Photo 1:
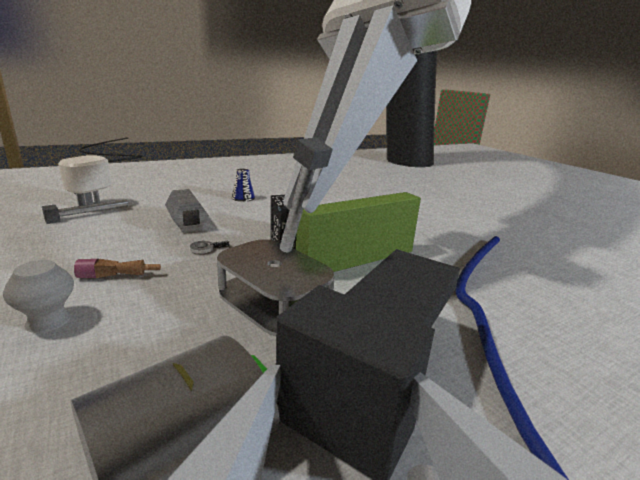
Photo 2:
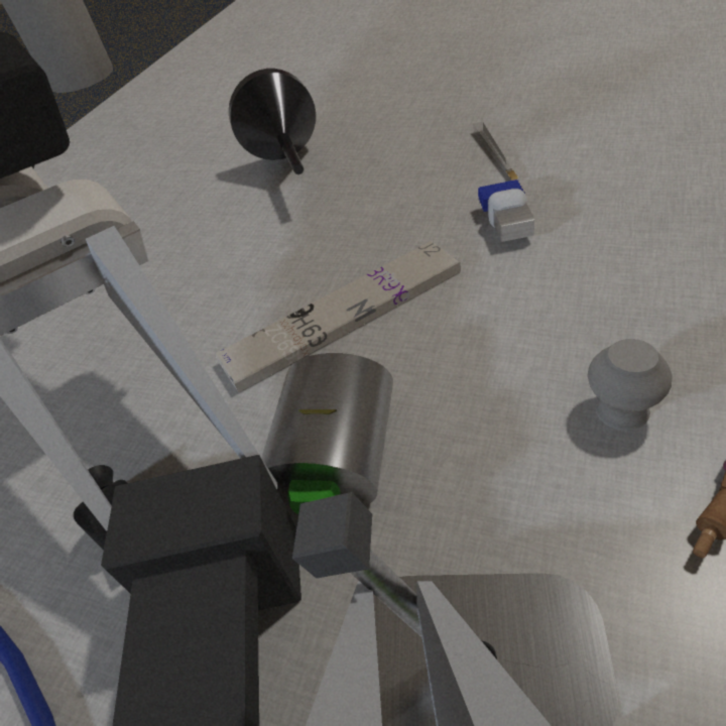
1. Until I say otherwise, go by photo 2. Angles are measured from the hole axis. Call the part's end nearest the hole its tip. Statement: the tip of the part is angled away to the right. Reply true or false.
true

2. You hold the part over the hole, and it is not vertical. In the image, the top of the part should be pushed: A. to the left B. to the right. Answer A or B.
B

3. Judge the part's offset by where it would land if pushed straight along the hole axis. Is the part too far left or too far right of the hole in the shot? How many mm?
Left, 8.7 mm

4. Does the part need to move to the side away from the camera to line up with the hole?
No

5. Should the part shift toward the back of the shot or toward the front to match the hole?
Toward the front

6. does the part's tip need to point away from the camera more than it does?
yes

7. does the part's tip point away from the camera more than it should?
no
